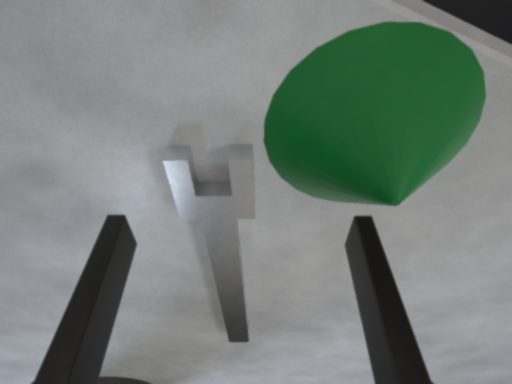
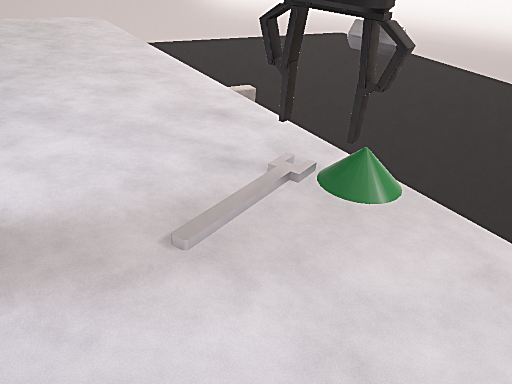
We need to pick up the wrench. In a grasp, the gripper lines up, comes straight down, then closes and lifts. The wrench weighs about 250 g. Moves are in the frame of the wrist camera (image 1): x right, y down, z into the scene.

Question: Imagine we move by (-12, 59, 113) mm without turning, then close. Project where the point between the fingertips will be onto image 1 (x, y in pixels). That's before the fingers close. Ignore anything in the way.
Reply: (230, 301)

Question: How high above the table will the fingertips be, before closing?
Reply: 8 mm

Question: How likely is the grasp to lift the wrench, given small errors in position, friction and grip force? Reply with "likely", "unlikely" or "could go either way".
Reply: could go either way

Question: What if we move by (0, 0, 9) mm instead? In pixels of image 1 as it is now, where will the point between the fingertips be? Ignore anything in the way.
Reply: (241, 227)

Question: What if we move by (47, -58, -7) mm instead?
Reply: (395, 42)

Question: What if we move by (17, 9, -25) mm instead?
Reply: (302, 279)

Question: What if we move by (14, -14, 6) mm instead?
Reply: (283, 186)

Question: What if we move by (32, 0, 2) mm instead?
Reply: (339, 231)

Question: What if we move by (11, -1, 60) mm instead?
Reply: (268, 214)

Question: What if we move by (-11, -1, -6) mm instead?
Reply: (202, 228)

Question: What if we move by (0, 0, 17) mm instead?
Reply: (242, 225)
